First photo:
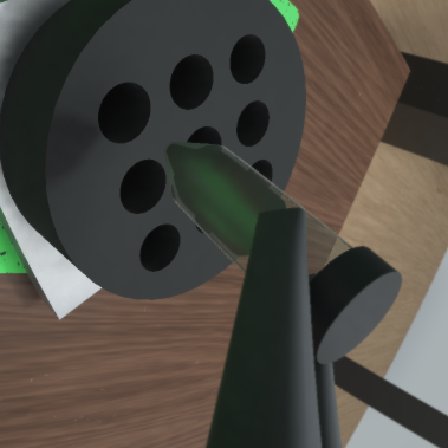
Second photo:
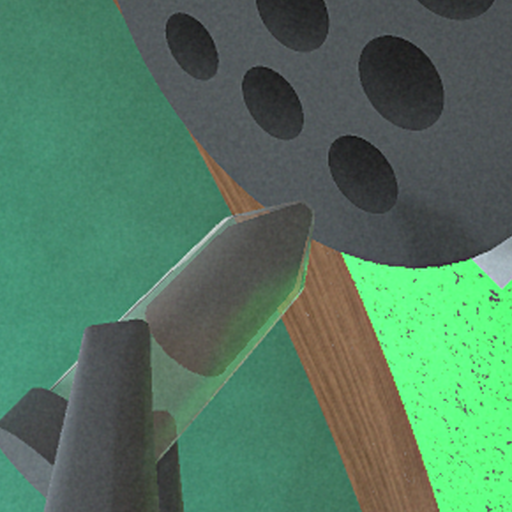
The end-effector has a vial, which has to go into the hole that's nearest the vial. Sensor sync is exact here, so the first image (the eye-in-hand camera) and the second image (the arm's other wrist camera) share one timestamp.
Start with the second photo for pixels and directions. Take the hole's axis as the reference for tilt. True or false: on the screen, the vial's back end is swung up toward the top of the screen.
False
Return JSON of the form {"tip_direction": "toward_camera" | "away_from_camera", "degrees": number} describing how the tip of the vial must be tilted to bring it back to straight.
{"tip_direction": "toward_camera", "degrees": 10}
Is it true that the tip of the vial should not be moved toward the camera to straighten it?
No
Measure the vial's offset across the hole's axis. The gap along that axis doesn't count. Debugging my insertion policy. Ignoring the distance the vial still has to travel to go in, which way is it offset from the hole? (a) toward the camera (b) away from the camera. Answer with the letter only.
a
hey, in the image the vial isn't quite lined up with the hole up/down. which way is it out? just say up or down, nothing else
up
